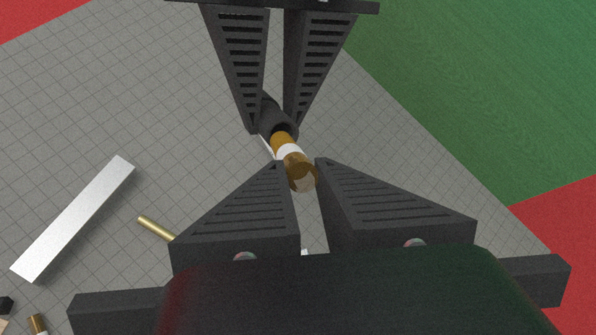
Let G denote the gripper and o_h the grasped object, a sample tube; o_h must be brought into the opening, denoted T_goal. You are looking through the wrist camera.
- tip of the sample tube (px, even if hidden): (280, 141)
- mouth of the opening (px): (282, 134)
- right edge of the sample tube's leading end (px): (290, 140)
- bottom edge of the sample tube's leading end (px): (281, 151)
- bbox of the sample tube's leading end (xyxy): [270, 131, 290, 151]
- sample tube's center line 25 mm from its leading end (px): (287, 152)
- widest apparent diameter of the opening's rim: 23 px
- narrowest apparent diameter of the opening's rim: 20 px
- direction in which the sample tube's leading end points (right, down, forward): [-0.15, -0.24, 0.96]
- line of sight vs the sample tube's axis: 12.1°
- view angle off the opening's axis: 29.0°
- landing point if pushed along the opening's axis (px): (278, 139)
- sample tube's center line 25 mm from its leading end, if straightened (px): (299, 162)

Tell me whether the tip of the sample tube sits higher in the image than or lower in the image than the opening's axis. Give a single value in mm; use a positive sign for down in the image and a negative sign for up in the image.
+2

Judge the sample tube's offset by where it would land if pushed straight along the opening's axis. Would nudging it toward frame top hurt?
No

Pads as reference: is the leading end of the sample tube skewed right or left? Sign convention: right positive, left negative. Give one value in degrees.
-3.3

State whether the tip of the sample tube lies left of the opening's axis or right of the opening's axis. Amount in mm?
2 mm left

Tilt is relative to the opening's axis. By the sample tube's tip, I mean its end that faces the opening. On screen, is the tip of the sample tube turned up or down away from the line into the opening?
down

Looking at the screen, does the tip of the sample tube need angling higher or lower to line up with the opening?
Higher

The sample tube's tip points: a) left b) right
b
